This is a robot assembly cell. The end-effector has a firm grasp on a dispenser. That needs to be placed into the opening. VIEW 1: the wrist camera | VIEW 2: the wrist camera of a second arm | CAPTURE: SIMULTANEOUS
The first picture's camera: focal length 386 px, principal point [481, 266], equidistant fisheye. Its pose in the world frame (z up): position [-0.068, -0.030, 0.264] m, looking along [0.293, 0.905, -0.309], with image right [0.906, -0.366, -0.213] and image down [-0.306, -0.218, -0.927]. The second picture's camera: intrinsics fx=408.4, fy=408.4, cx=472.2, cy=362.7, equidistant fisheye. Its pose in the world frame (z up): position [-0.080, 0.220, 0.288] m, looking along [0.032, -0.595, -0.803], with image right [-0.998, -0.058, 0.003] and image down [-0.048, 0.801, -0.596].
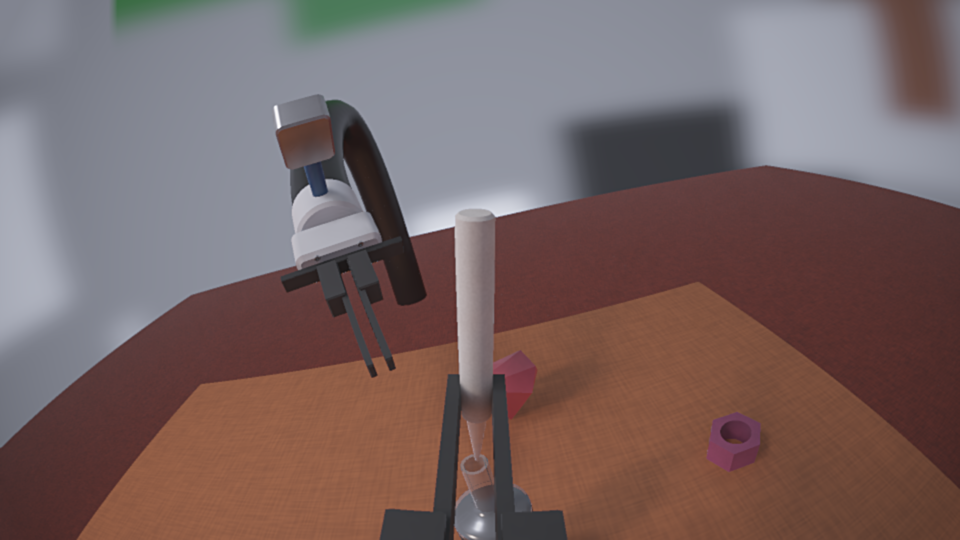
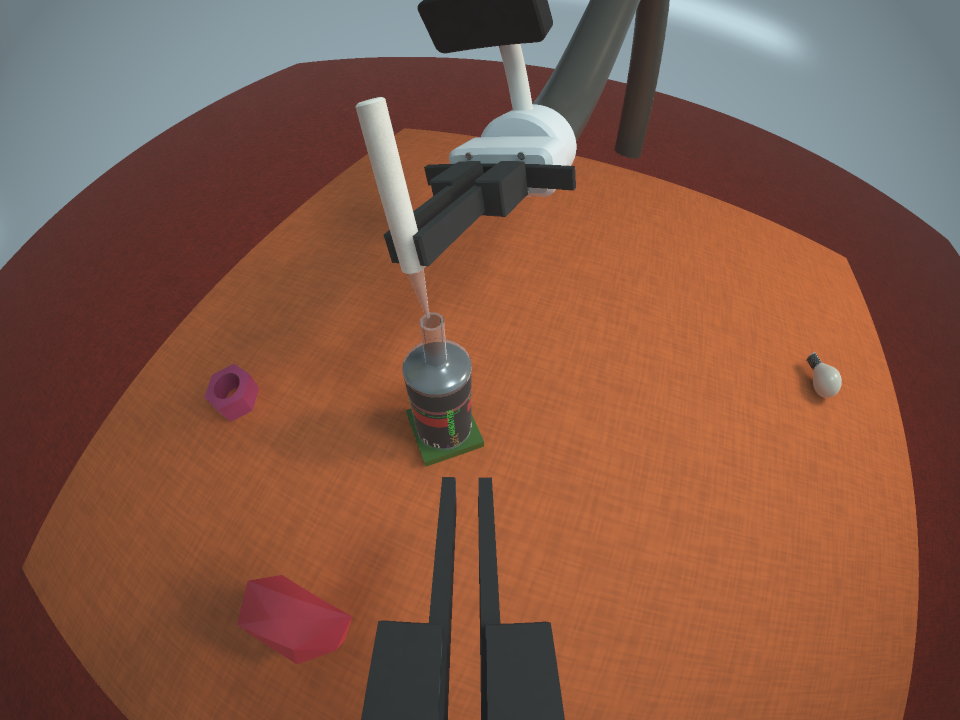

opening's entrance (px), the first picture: [474, 463]
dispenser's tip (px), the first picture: [477, 459]
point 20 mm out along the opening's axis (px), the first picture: [462, 431]
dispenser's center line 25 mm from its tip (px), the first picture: [476, 419]
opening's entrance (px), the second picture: [431, 321]
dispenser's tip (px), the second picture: [428, 317]
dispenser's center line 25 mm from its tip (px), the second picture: [415, 274]
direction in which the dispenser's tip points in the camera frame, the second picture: [0.16, 0.71, 0.68]
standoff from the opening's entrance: 2 mm
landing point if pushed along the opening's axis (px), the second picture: [428, 320]
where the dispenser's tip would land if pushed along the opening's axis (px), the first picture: [478, 463]
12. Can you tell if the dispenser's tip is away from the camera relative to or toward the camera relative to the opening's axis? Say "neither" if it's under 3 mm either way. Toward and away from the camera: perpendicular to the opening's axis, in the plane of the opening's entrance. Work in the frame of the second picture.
neither
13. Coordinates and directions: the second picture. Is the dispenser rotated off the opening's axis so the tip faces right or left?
right
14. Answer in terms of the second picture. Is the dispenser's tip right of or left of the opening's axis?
left
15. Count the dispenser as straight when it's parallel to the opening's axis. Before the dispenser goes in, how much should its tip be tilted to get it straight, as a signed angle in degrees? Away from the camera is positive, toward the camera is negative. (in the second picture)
+11°
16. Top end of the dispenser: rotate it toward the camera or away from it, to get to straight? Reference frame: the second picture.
Toward
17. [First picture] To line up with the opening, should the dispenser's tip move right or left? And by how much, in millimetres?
left, 2 mm
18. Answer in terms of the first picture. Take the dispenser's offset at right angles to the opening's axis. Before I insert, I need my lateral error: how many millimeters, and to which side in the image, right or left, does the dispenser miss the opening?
2 mm, right
